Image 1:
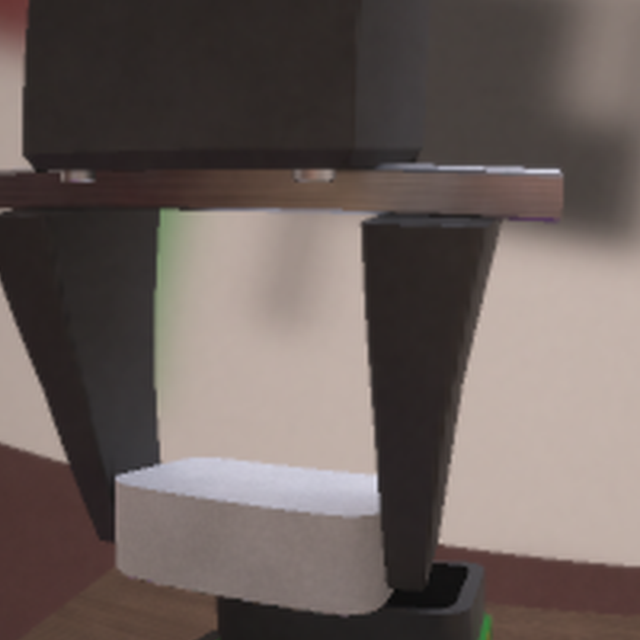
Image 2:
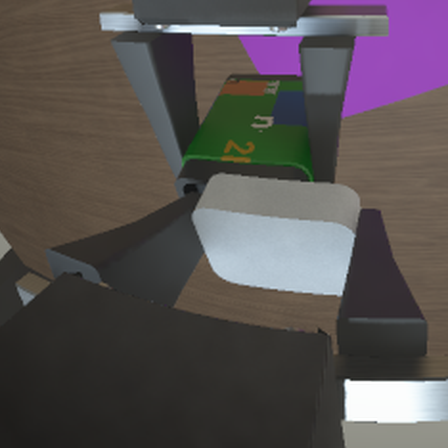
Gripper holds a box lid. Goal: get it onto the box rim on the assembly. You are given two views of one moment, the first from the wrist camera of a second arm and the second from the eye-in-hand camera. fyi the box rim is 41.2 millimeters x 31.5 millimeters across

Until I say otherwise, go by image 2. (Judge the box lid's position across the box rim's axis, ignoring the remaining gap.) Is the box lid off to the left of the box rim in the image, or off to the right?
It's off to the right.

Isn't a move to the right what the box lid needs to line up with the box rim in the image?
No

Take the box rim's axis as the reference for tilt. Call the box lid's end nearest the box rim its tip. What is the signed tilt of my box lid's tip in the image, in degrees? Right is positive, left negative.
3°

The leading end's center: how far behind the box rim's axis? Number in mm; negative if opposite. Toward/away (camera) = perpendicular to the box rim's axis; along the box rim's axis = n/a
-7

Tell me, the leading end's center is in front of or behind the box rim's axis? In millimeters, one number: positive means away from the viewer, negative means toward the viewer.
-7

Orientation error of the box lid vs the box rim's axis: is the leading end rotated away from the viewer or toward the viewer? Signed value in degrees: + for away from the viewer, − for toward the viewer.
1

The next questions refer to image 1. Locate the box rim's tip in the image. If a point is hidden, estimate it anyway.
[356, 579]

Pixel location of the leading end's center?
[269, 567]

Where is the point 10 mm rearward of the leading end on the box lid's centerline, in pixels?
[269, 510]

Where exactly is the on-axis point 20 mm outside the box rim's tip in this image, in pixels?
[353, 463]

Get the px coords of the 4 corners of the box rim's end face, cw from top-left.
[204, 592], [275, 550], [486, 562], [468, 615]

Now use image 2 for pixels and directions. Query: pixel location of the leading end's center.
[287, 220]

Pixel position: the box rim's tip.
[243, 218]

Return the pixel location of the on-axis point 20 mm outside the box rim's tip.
[229, 268]

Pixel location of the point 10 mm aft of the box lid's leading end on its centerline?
[280, 245]

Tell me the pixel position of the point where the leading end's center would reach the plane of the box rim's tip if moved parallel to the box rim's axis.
[287, 216]

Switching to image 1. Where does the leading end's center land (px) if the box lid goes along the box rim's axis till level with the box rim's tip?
[270, 576]
